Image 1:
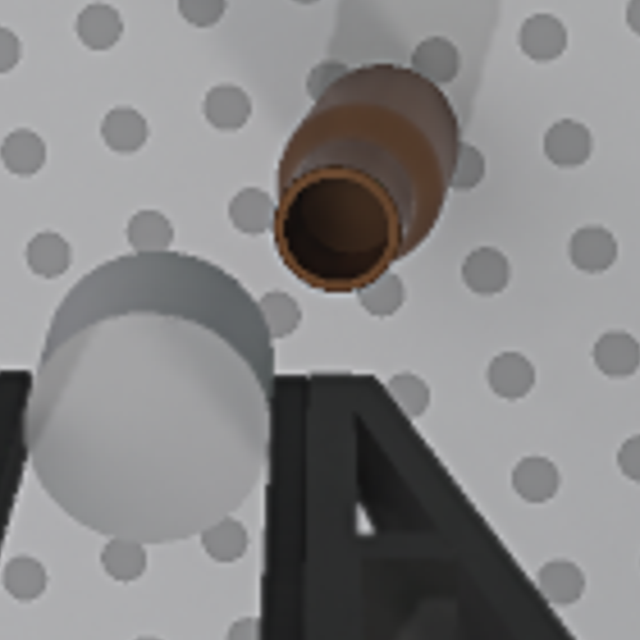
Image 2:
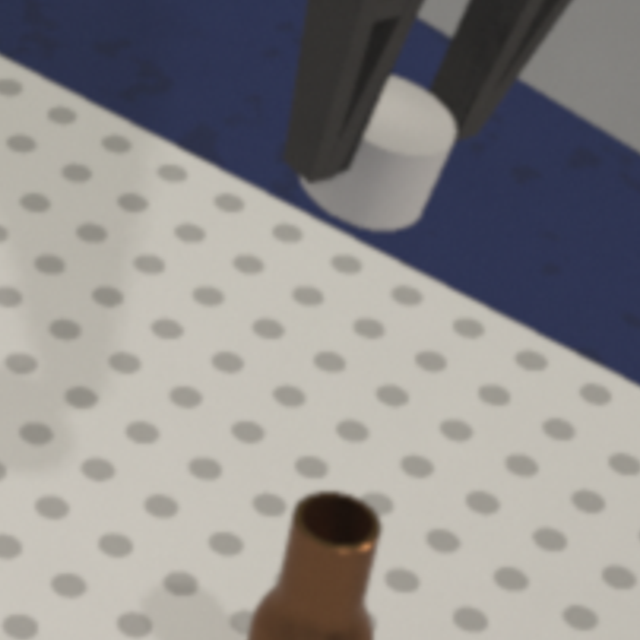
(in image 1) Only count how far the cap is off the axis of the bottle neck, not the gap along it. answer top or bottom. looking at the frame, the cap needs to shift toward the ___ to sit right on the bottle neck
bottom

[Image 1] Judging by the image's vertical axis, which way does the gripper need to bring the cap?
Down

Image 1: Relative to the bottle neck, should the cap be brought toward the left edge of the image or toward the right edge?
It should be brought toward the right edge.

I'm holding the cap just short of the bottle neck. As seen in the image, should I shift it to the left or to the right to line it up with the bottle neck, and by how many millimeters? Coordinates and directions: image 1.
To the right, 6.1 mm

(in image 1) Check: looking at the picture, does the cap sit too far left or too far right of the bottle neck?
Too far left

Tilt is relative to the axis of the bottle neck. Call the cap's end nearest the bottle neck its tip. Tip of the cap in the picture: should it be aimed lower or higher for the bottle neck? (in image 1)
lower

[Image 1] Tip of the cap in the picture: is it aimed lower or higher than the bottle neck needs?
higher

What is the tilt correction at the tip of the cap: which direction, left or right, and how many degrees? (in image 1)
Right, 7°

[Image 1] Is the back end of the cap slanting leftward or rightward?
It slants rightward.
